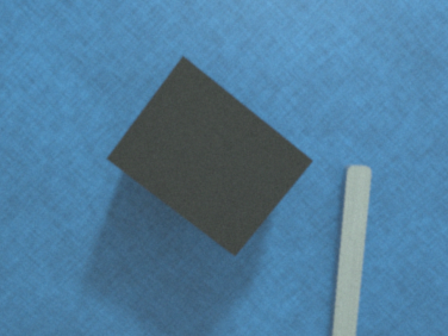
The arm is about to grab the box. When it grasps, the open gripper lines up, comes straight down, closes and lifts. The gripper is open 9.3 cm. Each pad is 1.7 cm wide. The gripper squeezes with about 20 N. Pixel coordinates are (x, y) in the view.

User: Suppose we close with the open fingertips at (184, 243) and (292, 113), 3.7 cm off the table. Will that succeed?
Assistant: Yes
